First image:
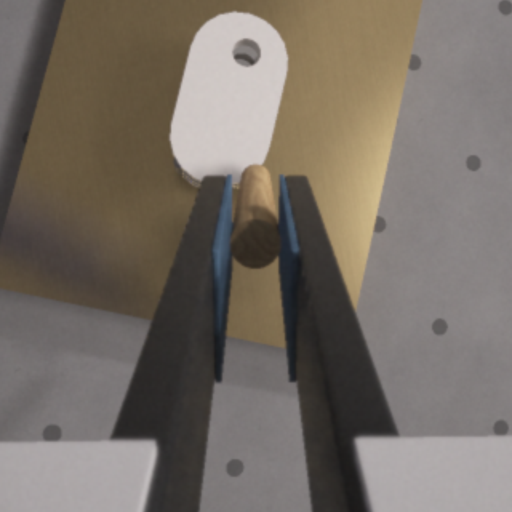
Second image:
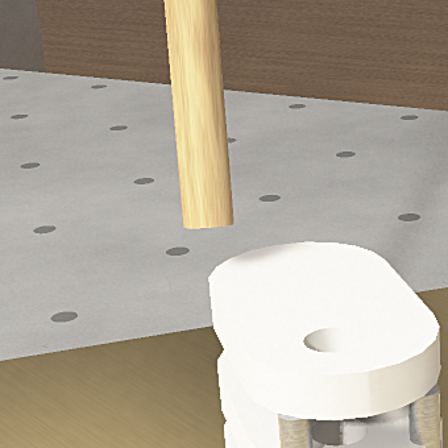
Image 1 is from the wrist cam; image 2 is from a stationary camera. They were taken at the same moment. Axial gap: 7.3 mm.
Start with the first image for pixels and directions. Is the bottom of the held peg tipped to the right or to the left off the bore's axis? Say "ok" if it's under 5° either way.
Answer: right
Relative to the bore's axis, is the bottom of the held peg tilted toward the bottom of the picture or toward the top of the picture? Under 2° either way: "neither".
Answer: up
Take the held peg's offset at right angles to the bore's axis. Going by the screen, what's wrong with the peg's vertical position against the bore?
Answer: It's low
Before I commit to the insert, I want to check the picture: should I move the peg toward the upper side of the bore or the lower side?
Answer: Move it toward the upper side in the picture.
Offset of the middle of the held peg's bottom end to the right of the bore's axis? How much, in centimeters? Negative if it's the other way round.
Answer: 0.21
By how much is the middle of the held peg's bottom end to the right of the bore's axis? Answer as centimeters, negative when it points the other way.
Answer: 0.21
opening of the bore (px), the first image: (246, 52)
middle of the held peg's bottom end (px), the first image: (255, 178)
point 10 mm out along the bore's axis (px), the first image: (249, 43)
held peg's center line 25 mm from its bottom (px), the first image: (255, 192)
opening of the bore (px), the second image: (333, 339)
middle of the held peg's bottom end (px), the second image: (208, 225)
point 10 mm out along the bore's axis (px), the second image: (329, 280)
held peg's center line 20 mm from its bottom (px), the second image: (199, 112)
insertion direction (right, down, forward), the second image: [0.04, 0.92, 0.39]
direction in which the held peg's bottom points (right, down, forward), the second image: [0.06, 0.99, 0.15]
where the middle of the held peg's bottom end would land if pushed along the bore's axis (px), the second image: (212, 263)
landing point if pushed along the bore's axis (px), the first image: (252, 180)
